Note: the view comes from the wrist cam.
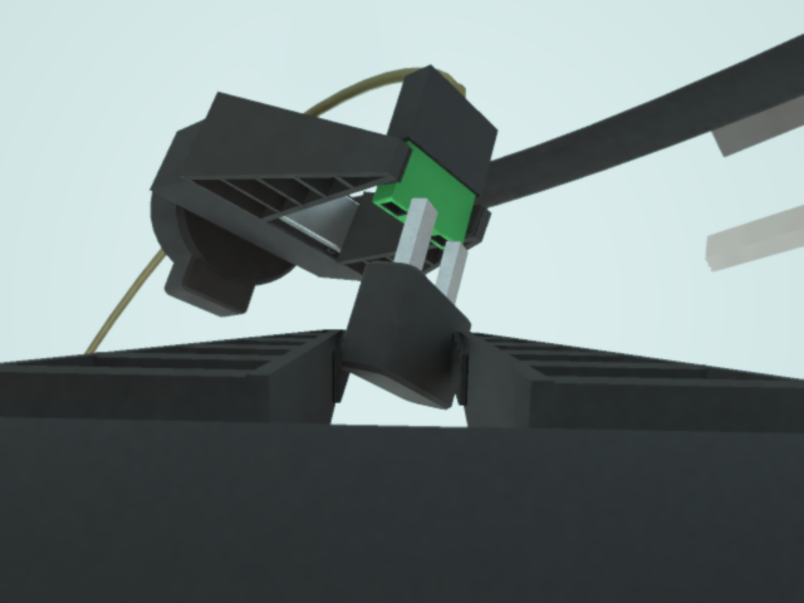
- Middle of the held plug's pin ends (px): (442, 225)
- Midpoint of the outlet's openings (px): (418, 225)
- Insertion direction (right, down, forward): [0.26, -0.93, 0.26]
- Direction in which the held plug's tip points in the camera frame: [0.26, -0.93, 0.26]
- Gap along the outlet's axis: 13.2 mm
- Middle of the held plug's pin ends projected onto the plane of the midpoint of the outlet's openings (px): (455, 180)
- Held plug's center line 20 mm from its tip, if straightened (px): (422, 299)

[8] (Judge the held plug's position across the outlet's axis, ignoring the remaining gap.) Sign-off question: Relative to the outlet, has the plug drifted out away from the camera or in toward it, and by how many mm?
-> In toward the camera, 34.3 mm

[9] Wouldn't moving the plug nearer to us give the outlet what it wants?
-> No

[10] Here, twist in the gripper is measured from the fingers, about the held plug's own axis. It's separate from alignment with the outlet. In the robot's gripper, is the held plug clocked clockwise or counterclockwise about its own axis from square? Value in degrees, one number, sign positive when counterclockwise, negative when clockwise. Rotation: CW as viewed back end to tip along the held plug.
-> 27

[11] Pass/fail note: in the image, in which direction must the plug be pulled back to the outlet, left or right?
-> Left

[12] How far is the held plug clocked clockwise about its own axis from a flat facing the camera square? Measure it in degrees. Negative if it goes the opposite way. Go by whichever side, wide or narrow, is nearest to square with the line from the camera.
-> -29

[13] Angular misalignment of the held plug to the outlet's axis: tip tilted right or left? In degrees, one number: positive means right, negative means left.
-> 0

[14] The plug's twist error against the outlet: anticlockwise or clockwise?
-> The twist error is clockwise.

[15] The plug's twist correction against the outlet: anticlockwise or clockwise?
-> The twist correction is anticlockwise.
